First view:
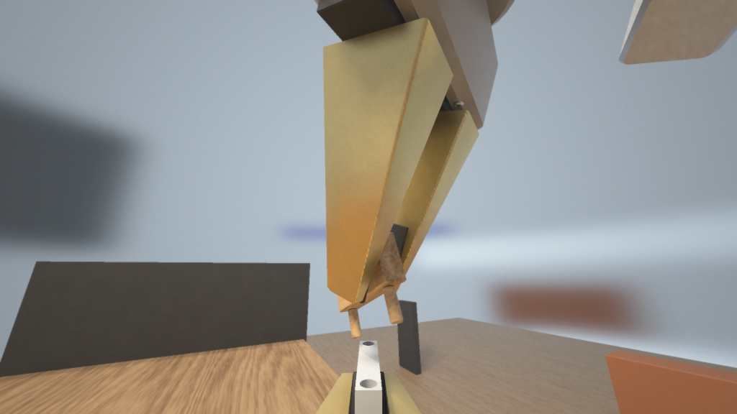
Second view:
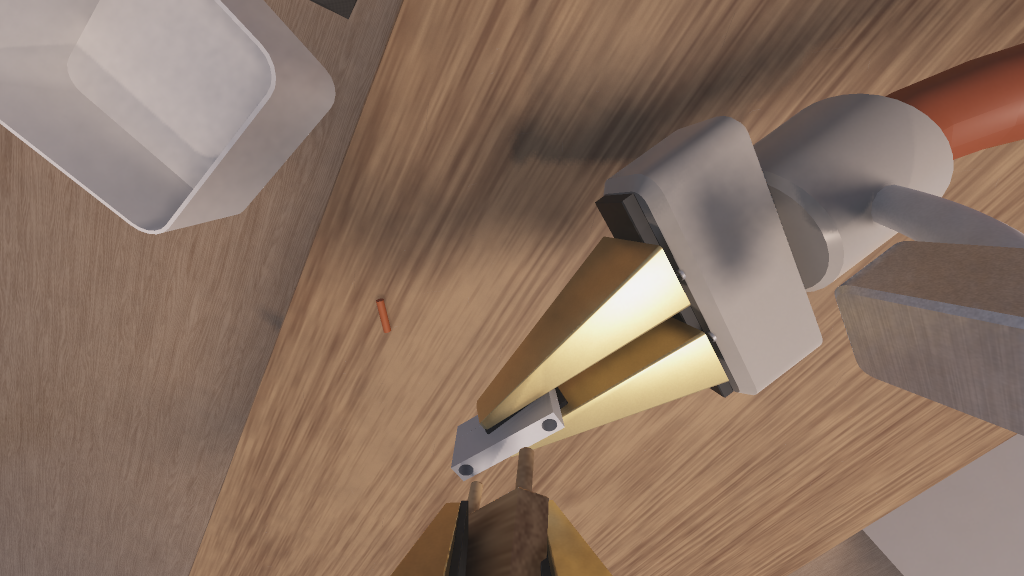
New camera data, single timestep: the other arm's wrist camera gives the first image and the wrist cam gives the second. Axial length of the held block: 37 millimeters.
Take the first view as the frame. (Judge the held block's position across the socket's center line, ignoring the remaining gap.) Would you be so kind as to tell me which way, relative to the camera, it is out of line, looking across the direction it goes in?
Away from the camera
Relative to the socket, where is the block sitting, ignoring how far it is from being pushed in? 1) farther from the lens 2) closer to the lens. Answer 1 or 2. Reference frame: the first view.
1
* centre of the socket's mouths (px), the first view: [368, 359]
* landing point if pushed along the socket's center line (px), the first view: [374, 358]
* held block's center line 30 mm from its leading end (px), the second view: [484, 570]
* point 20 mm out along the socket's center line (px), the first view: [368, 310]
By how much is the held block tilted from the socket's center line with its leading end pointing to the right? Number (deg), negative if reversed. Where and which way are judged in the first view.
12
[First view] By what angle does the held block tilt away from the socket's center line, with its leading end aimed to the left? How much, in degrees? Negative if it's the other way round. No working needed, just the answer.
-12
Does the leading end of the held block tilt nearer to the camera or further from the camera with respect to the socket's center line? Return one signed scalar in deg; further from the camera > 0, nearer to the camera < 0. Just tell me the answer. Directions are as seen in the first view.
-19
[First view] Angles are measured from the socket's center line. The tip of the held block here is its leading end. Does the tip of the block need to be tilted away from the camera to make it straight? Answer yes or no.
yes
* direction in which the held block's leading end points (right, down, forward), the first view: [0.20, 0.84, -0.51]
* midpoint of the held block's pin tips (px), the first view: [374, 331]
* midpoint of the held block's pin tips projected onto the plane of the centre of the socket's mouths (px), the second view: [499, 445]
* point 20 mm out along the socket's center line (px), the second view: [508, 493]
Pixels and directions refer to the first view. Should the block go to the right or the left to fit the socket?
It should go to the left.
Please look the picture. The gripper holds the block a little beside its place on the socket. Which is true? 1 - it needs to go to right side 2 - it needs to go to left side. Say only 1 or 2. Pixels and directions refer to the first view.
2
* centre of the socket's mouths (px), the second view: [506, 448]
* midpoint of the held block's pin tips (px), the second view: [499, 468]
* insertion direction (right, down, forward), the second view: [-0.04, -0.34, 0.94]
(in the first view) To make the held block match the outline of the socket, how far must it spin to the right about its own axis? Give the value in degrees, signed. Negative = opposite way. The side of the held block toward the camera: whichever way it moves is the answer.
-27
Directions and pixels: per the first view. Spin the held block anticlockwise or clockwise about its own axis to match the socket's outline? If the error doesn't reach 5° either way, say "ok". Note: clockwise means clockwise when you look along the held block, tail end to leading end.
clockwise
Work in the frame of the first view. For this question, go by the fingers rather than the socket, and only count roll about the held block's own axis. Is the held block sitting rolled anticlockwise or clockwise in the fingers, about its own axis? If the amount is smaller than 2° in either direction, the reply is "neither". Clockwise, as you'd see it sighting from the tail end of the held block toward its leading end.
clockwise
